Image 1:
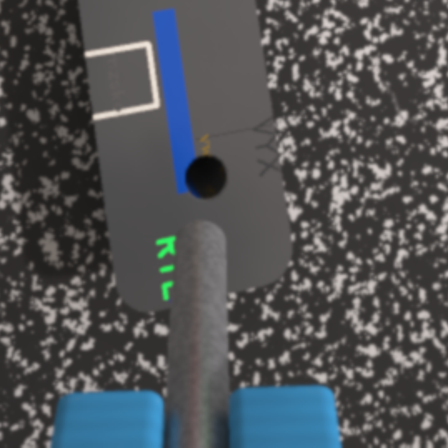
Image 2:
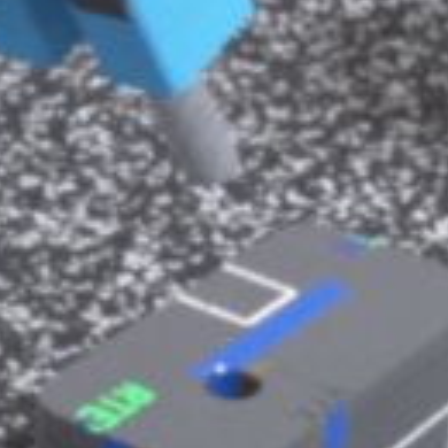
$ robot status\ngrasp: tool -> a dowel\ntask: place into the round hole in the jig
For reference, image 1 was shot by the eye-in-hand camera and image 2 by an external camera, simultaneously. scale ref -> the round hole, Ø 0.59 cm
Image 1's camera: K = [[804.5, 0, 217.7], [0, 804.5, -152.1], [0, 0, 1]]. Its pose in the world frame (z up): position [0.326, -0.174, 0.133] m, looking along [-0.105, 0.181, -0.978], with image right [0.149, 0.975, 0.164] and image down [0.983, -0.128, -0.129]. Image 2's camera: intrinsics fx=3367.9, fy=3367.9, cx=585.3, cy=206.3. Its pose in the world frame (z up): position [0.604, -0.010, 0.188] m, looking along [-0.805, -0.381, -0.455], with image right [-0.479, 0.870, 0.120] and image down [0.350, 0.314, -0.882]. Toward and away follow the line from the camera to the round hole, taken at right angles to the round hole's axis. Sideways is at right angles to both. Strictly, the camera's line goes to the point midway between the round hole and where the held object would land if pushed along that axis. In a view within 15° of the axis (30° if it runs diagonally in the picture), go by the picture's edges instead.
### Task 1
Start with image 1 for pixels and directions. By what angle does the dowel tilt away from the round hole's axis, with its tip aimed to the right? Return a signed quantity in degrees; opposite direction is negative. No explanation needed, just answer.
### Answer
18.7
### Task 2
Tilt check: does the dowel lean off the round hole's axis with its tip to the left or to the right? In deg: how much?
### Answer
18.7° right
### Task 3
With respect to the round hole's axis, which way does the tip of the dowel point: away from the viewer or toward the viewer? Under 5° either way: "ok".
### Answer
Toward
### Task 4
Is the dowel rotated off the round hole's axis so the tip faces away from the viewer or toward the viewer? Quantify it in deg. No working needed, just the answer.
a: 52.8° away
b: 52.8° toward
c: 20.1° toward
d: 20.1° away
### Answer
c
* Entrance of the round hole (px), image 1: (205,177)
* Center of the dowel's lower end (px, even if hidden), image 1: (200,236)
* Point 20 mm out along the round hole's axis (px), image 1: (231,224)
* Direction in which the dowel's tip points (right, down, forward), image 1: [-0.01, -0.31, 0.95]
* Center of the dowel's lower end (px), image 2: (214,172)
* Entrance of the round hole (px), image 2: (231,382)
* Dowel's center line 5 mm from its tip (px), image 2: (196,134)
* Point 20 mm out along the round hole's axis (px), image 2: (245,204)
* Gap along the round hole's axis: 22.0 mm
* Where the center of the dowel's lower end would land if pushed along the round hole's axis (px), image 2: (198,368)
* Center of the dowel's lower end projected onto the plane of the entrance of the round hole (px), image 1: (177,182)
